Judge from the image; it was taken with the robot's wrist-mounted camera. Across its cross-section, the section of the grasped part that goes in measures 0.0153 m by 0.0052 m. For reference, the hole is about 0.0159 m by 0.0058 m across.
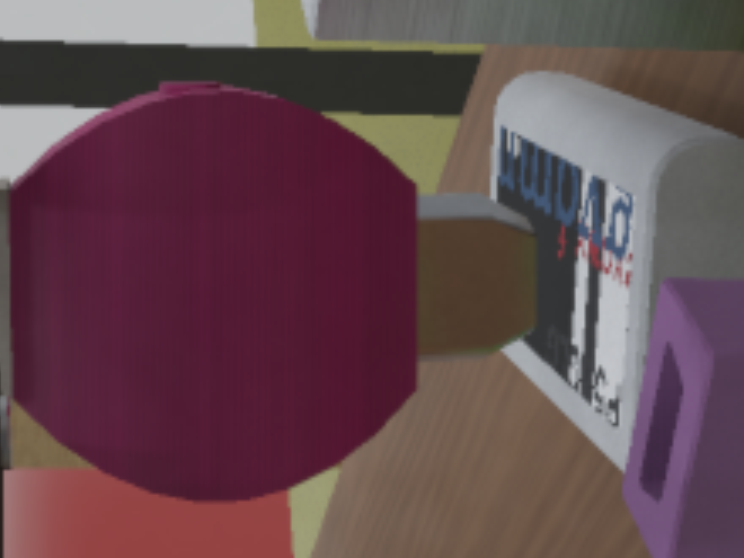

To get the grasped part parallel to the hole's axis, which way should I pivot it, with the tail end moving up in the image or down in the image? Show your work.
Tip at (530, 279)
30 mm back along its center line: (196, 286)
If it were straight, that would be at (197, 274)
The difference has a component of 11.4 px down in the image
At about 11.4 px/mm, that's 11.4 / 11.4 = 1.0 mm
Its tail end leans asin(1.0 / 30) = 2° that way, so its tip points up in the image
=> Up
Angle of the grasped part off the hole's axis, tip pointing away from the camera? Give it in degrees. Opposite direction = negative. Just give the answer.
-1
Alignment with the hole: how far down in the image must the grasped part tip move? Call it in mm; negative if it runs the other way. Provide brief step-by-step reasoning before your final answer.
Tip at (530, 279), hole at (662, 428)
Gap along the axis ≈ 12.5 mm
Pushed straight in, it lands at (665, 280)
Its miss has a component of 148.0 px up in the image
Scale that way ≈ 11.12 px/mm
Offset = 148.0 / 11.12 = 13.3 mm
=> 13.3
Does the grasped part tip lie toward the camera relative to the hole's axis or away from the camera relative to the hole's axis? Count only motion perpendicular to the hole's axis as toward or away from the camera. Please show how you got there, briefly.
Tip at (530, 279), hole at (662, 428)
Gap along the axis ≈ 12.5 mm
Pushed straight in, it lands at (665, 280)
Its miss has a component of 5.5 px toward the camera
Scale that way ≈ 3.8 px/mm
Offset = 5.5 / 3.8 = 1.4 mm
=> Toward
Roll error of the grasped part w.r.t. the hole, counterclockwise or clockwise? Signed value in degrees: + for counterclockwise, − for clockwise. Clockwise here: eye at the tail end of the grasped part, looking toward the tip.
21
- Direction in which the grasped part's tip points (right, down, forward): [0.99, -0.01, 0.11]
